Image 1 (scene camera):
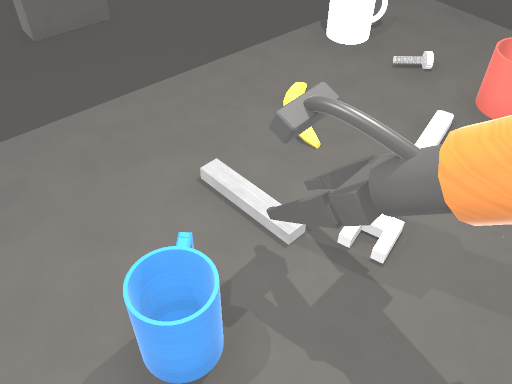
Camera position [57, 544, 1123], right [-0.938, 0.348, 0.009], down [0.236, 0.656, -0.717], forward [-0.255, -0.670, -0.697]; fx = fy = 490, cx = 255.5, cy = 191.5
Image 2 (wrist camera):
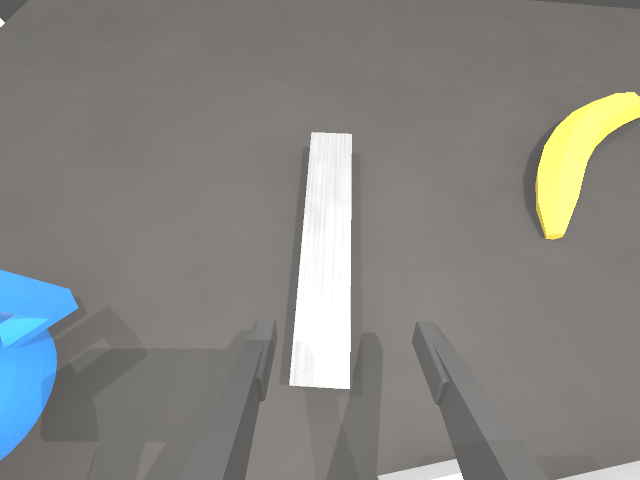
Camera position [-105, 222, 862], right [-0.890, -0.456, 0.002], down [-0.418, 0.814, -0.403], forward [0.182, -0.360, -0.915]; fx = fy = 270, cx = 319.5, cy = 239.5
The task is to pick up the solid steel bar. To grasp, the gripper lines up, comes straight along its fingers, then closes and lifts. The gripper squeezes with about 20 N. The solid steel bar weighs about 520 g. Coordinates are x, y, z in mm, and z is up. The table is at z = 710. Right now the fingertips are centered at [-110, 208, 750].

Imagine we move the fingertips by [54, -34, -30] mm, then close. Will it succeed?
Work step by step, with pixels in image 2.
Open fingertips: [234, 234] and [327, 236]
Their height above the table: 10 mm
Way in: a finger hits the solid steel bar at [339, 260].
Answer: No

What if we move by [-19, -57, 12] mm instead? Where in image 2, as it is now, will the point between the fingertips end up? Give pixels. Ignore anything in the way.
[446, 220]

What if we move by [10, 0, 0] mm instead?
[321, 317]
